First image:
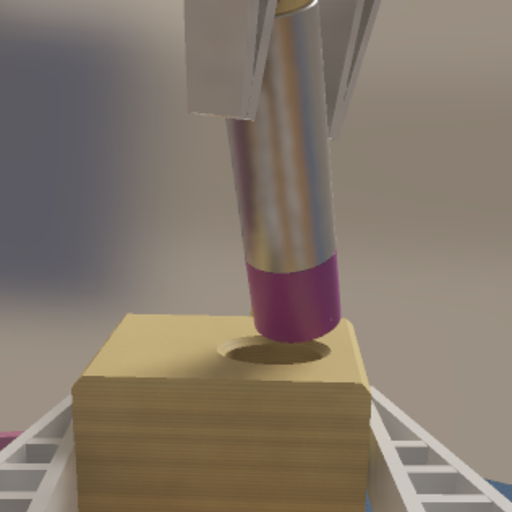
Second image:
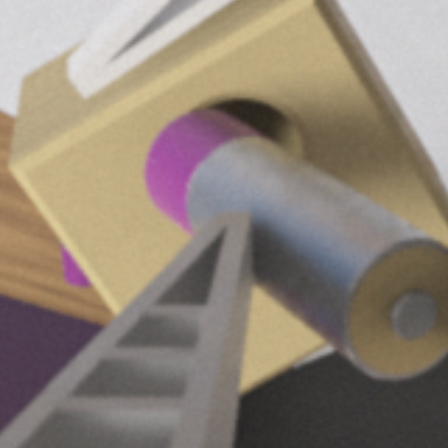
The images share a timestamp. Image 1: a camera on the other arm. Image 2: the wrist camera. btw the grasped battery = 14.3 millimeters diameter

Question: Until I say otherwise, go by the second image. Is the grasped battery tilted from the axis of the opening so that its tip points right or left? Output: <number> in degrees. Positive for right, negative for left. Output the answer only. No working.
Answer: -21

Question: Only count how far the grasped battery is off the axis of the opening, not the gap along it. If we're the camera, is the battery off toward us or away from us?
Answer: toward us

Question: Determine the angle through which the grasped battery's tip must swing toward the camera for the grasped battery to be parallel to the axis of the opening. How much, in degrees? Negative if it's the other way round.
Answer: 1

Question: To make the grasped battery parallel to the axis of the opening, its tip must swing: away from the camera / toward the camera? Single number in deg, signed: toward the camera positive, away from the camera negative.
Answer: 1
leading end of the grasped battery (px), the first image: (297, 319)
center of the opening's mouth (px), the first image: (273, 349)
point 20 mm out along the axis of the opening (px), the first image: (276, 223)
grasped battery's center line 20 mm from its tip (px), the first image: (285, 208)
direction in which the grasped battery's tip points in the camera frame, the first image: [0.14, 0.79, 0.60]
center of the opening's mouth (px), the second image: (240, 161)
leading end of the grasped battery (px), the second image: (198, 166)
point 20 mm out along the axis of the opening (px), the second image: (253, 228)
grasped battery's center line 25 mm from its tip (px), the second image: (291, 230)
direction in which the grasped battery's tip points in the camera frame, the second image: [-0.45, -0.29, 0.84]
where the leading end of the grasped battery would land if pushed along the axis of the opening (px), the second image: (197, 154)
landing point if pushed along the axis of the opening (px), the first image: (296, 343)
